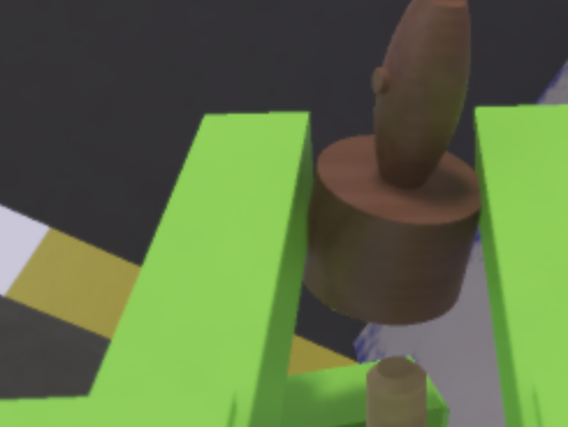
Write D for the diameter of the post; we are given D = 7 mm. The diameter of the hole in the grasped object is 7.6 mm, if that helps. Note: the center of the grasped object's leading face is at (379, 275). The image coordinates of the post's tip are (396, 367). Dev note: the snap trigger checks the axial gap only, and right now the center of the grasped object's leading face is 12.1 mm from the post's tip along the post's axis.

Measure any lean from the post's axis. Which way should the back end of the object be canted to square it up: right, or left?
It should be canted left.
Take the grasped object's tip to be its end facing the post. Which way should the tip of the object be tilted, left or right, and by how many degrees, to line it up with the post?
Right, 11 degrees
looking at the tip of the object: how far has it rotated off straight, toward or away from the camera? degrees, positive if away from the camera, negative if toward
+4°
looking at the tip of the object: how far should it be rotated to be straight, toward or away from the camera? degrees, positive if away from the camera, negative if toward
-4°
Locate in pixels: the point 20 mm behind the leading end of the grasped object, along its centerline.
(415, 118)
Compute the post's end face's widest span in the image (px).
39
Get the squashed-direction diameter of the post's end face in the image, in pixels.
23
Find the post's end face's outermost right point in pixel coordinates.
(415, 366)
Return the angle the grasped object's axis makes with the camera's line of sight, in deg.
56
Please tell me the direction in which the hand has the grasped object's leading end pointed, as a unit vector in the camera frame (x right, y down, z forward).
[-0.22, 0.89, 0.39]
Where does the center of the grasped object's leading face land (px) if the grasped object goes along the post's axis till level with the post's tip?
(380, 367)
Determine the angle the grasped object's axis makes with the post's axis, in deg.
12
